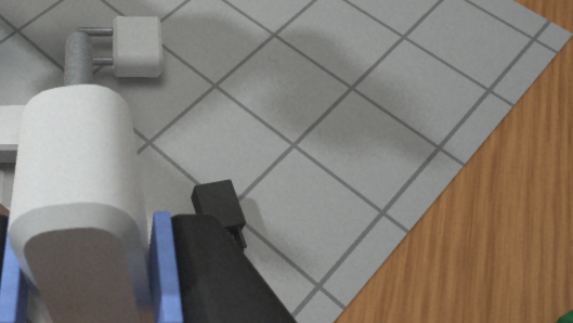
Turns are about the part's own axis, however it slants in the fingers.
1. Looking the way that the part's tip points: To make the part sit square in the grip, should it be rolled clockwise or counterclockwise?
Clockwise

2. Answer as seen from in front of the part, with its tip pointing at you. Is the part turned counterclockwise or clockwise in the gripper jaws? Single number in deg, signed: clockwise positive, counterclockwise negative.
10

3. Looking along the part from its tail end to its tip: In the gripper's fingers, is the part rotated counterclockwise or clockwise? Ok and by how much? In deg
10 degrees counterclockwise

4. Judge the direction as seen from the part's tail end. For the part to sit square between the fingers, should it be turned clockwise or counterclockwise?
Clockwise
